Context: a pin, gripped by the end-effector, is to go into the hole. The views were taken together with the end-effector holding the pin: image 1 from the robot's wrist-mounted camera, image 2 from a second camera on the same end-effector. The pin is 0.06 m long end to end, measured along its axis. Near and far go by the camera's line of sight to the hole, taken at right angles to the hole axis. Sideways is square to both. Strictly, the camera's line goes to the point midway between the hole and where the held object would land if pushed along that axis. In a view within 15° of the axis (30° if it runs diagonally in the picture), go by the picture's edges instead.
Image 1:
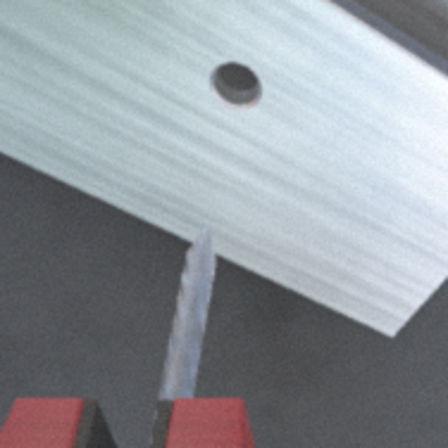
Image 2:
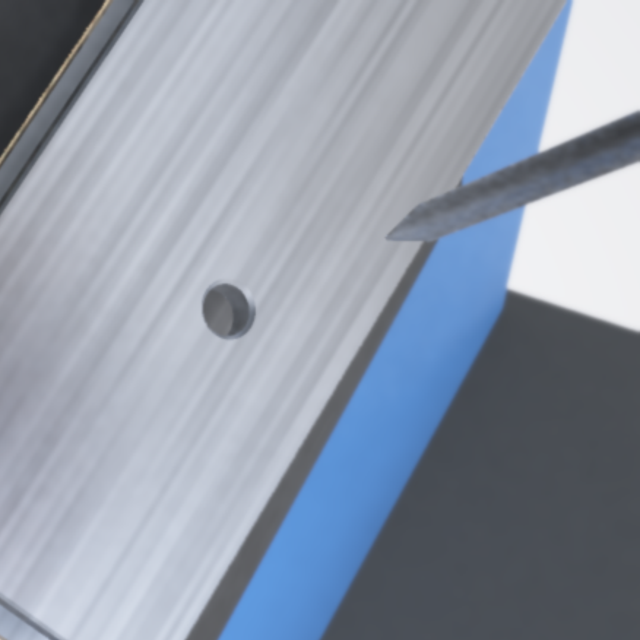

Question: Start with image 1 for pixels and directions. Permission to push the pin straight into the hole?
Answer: Yes. It's lined up and straight, so push it straight in.
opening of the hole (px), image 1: [235, 86]
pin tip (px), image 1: [206, 228]
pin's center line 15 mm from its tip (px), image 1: [189, 323]
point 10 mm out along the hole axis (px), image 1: [227, 134]
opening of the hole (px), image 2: [228, 308]
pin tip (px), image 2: [387, 237]
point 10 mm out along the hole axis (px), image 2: [282, 288]
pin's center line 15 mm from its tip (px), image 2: [521, 183]
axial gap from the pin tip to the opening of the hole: 26.7 mm
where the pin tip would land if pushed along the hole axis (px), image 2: [223, 303]
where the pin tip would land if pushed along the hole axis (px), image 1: [231, 91]
